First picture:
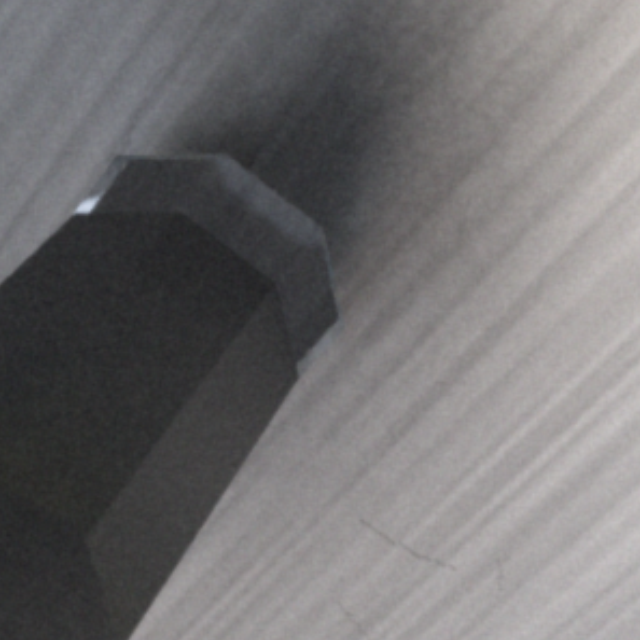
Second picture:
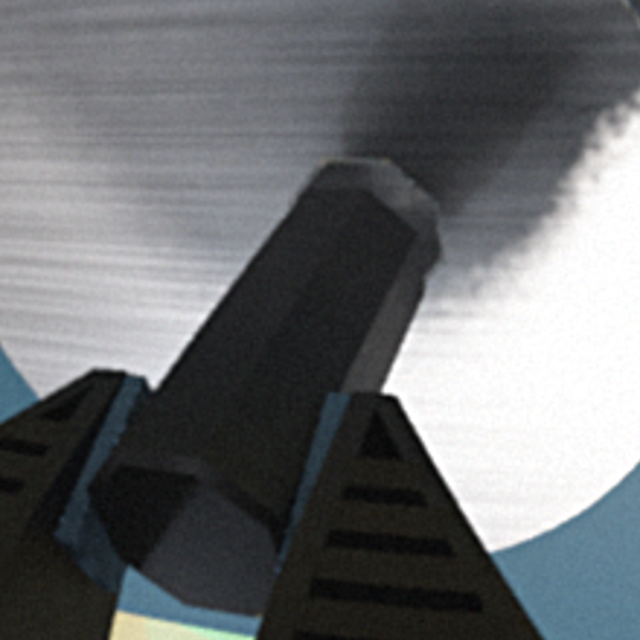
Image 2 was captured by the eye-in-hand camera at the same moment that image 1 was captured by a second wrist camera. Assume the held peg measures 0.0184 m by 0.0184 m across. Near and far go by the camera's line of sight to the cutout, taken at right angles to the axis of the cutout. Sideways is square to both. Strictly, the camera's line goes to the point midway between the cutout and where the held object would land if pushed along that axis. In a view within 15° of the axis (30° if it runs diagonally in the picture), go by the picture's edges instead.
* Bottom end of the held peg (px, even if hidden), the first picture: [168, 322]
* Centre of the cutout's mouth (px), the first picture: [204, 278]
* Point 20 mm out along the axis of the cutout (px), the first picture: [63, 448]
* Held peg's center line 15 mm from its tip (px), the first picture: [56, 457]
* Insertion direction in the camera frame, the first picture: [0.15, -0.47, 0.87]
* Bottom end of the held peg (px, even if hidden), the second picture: [351, 255]
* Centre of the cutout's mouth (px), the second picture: [365, 232]
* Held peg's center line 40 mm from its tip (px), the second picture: [220, 485]
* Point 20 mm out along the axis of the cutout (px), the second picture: [312, 320]
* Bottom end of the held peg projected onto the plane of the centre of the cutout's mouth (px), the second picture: [365, 232]
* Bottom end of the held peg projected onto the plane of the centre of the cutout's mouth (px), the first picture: [204, 278]
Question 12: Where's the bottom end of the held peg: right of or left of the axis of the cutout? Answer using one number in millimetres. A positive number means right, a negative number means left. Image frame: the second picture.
0.0
